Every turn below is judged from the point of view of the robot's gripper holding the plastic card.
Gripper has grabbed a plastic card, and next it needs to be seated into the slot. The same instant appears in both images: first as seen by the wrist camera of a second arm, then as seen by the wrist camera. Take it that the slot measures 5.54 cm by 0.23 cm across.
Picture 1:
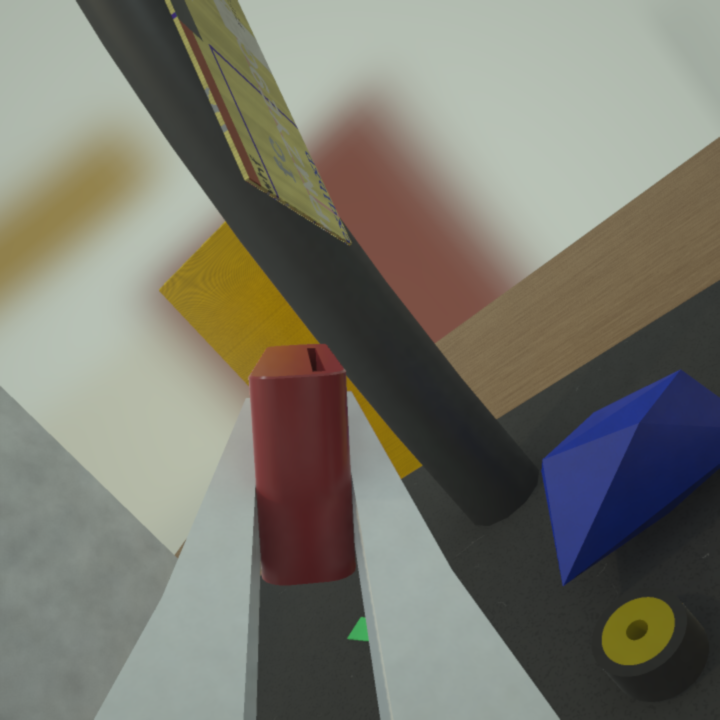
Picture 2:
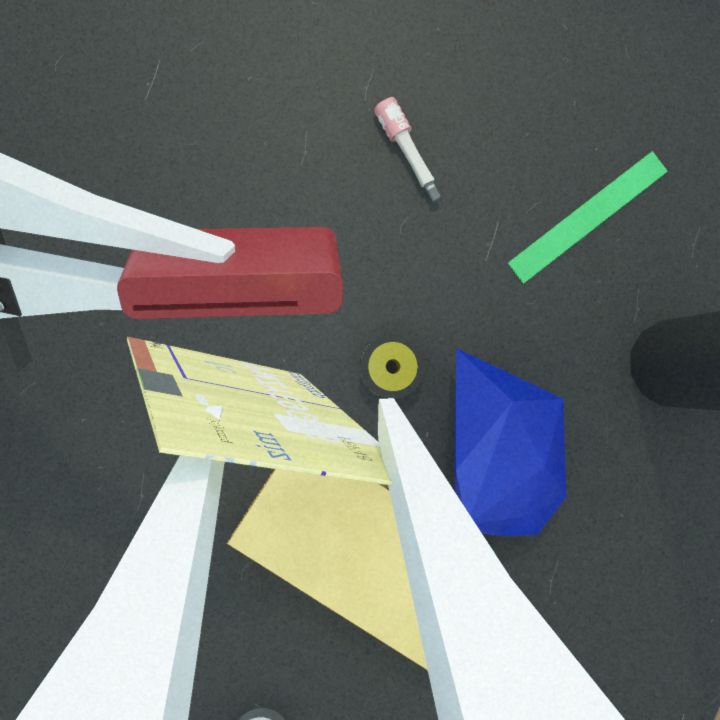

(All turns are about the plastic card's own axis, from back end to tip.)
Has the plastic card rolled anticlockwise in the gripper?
No
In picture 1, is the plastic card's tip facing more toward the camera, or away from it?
Toward
